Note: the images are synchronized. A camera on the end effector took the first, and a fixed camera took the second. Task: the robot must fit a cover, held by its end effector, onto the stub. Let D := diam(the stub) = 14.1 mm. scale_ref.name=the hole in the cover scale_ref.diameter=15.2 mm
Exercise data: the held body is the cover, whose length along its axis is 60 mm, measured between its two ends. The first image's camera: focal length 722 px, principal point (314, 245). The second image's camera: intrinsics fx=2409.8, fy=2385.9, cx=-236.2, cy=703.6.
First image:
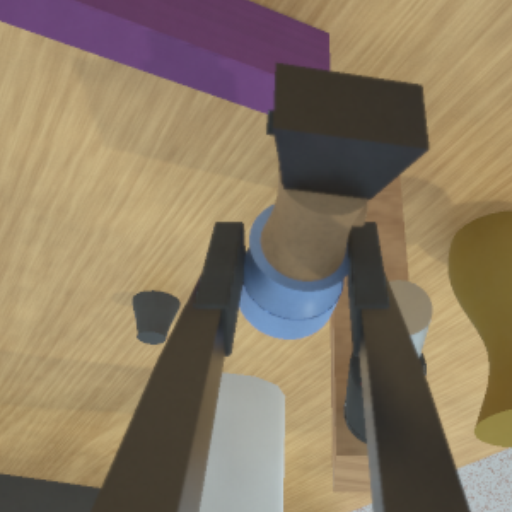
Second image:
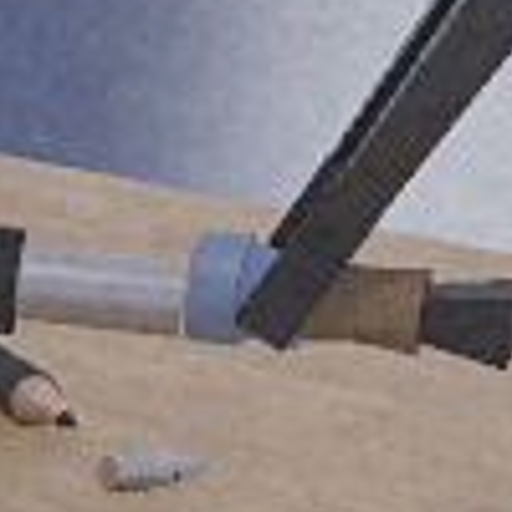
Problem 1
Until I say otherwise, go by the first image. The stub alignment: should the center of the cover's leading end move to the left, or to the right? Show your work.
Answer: Leading end at (285, 294), stub at (400, 307)
Gap along the axis ≈ 2.2 mm
Pushed straight on, it lands at (285, 299)
Its miss has a component of 115.0 px to the left
Scale that way ≈ 4.53 px/mm
Offset = 115.0 / 4.53 = 25.4 mm
Answer: right

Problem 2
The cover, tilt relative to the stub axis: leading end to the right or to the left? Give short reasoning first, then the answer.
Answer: Leading end at (285, 294)
50 mm back along its center line: (336, 148)
If it were straight, that would be at (277, 139)
The difference has a component of 59.7 px to the right
At about 6.17 px/mm, that's 59.7 / 6.17 = 9.7 mm
Its tail end leans asin(9.7 / 50) = 11° that way, so its leading end points to the left
Answer: left
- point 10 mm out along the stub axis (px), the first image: (405, 284)
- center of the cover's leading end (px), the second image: (196, 284)
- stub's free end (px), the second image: (184, 299)
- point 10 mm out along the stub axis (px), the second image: (239, 305)
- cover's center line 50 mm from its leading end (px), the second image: (461, 317)
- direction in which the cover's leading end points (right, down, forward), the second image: [-0.93, -0.18, 0.32]
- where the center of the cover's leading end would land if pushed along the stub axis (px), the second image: (185, 283)

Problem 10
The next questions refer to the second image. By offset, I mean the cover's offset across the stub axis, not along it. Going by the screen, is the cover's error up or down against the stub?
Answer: The error is up on the screen.

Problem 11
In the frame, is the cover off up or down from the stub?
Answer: up
